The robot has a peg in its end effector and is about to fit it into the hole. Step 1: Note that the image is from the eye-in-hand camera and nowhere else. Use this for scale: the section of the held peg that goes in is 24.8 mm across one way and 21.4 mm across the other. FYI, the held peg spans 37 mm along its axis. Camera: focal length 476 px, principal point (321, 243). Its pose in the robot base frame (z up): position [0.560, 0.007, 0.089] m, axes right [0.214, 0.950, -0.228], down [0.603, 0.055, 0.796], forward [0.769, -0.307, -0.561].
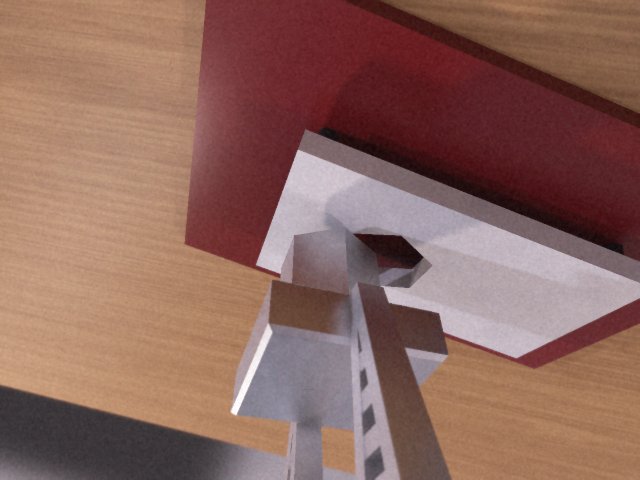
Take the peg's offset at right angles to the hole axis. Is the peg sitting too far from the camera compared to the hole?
No

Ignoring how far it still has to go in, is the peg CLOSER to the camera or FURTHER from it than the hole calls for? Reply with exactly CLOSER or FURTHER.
CLOSER

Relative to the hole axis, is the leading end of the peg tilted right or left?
left

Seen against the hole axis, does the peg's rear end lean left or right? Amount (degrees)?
right, 12.8°

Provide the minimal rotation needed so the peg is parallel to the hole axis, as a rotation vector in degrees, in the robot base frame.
[15, 7, 0]

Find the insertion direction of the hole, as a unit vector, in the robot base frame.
[0.00, 0.00, -1.00]

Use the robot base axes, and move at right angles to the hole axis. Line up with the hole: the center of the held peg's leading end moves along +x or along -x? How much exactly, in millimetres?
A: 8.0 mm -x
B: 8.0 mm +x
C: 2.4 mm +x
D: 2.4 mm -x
B

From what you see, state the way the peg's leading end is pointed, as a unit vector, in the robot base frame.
[0.12, -0.27, -0.96]

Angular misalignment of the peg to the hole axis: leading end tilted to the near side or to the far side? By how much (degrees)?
far side, 11.0°

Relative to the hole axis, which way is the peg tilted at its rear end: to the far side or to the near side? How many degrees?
near side, 11.0°

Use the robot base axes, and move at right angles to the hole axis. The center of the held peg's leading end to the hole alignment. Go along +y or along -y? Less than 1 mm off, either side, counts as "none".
+y
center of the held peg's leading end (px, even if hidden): (327, 257)
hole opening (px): (379, 262)
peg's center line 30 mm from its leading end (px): (330, 360)
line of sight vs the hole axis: 56.4°
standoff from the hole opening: 5.1 mm
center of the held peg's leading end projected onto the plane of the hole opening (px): (332, 241)
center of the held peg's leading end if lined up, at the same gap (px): (376, 278)
